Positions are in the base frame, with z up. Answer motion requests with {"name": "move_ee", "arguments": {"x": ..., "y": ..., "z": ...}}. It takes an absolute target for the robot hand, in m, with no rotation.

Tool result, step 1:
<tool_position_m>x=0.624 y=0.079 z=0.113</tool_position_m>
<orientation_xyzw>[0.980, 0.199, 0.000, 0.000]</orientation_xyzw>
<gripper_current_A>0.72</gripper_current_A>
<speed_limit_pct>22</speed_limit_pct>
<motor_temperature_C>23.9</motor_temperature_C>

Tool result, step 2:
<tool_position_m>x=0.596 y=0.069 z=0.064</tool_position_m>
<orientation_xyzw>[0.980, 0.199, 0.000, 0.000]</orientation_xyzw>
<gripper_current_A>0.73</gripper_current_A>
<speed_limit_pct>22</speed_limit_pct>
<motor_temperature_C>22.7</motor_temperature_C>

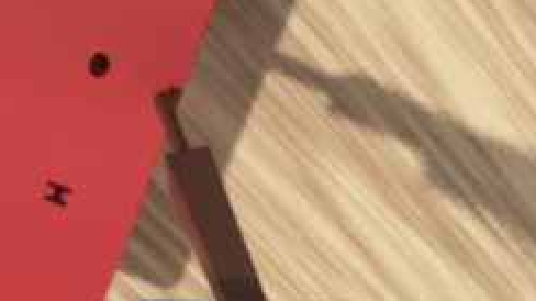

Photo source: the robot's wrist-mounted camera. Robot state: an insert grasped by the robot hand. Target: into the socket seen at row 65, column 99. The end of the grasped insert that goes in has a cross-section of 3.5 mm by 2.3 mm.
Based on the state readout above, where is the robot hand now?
x=0.596 y=0.069 z=0.064
